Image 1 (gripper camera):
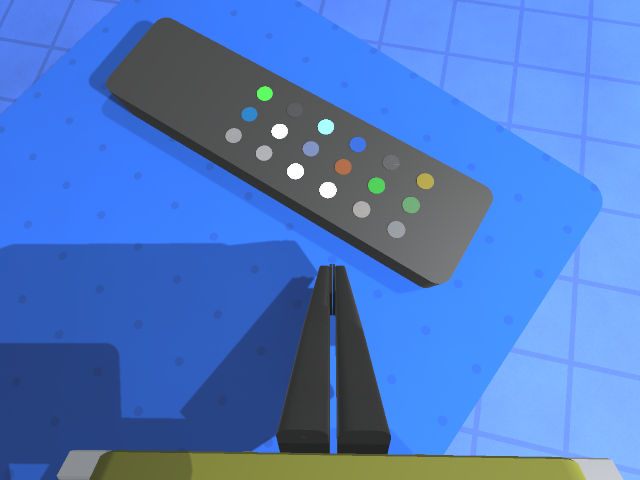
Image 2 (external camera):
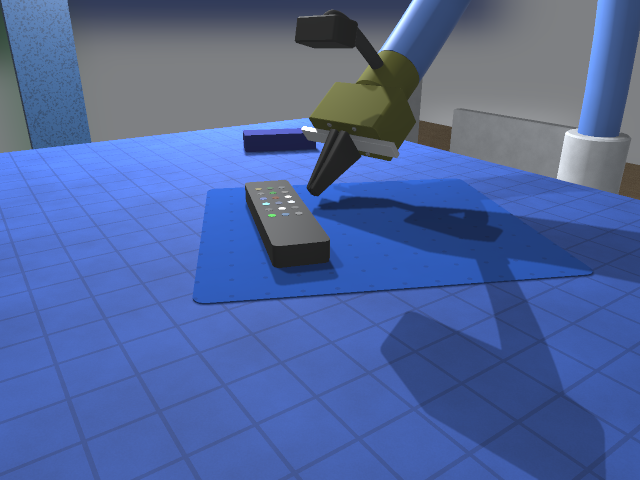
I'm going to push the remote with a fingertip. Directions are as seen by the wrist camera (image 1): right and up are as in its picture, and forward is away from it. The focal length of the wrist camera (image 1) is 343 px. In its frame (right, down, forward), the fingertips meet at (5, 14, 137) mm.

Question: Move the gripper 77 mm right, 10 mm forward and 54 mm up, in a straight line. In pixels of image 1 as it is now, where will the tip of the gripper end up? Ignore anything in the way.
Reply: (512, 146)

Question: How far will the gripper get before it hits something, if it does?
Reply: About 15 mm

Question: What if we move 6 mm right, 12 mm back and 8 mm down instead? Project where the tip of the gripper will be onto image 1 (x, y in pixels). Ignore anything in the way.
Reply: (350, 301)

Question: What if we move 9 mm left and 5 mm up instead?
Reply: (309, 263)

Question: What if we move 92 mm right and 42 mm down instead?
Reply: (561, 379)

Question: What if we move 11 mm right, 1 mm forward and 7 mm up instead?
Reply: (359, 258)
